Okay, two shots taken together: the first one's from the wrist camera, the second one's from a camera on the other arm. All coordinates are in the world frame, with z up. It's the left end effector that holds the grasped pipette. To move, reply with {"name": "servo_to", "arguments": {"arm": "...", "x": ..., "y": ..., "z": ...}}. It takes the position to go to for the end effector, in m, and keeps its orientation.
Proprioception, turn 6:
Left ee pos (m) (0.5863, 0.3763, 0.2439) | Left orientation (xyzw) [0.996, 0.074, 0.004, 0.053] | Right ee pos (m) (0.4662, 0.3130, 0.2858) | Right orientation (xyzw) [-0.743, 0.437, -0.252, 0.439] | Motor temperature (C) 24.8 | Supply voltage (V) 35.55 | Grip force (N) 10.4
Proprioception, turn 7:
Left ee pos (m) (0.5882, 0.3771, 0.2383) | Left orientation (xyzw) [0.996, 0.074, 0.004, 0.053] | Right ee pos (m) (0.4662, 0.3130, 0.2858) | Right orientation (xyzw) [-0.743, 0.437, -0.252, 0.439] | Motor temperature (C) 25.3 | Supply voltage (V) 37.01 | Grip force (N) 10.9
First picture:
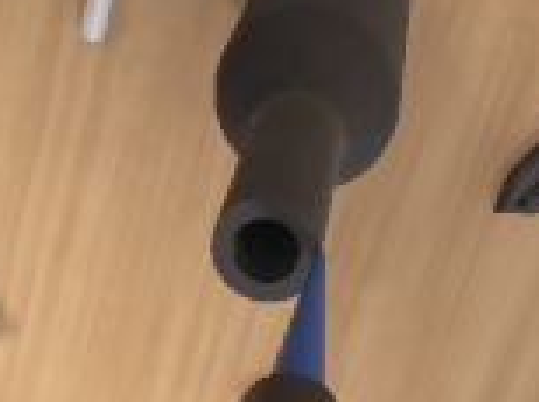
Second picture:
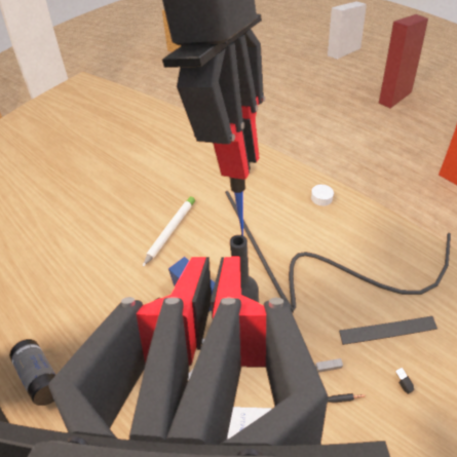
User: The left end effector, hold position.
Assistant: {"name": "servo_to", "arguments": {"arm": "left", "x": 0.5882, "y": 0.3771, "z": 0.2383}}
